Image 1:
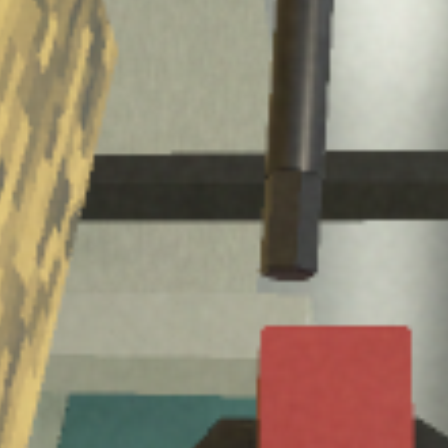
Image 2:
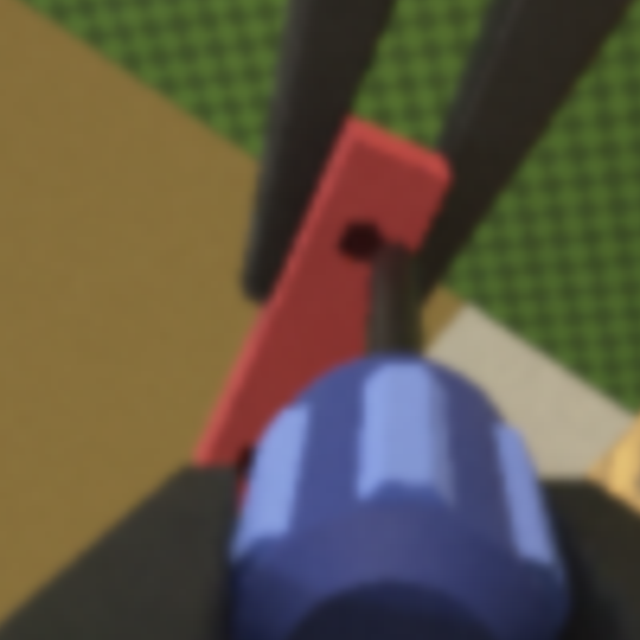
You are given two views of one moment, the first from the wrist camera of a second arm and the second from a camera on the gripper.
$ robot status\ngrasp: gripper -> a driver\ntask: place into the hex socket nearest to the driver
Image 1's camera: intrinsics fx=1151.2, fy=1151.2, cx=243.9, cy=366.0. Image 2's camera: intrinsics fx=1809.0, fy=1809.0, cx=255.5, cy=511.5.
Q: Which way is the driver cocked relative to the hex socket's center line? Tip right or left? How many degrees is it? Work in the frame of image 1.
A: left, 4 degrees
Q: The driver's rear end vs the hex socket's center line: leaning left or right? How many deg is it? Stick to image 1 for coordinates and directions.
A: right, 4 degrees
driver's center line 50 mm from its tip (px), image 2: [394, 362]
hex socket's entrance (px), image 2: [362, 243]
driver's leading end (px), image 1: [287, 276]
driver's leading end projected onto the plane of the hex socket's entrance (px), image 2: [392, 250]
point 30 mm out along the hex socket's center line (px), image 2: [373, 302]
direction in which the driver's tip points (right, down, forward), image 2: [0.07, -0.32, 0.95]
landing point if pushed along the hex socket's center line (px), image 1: [288, 347]
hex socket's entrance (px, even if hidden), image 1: [324, 348]
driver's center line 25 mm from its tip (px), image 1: [302, 37]
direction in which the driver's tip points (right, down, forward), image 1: [-0.07, 0.99, -0.15]
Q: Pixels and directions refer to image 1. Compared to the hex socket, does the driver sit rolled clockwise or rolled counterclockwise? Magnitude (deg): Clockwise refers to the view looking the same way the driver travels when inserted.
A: Hard to tell from this view: probably between 0 degrees and 32 degrees counterclockwise. I'd look again from closer, or from another side.
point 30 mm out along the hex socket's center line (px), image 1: [321, 60]
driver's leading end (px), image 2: [395, 262]
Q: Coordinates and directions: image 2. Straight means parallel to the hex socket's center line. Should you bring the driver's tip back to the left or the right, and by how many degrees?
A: The left, 3°
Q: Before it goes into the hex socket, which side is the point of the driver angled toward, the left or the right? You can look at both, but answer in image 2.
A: It's angled toward the right.
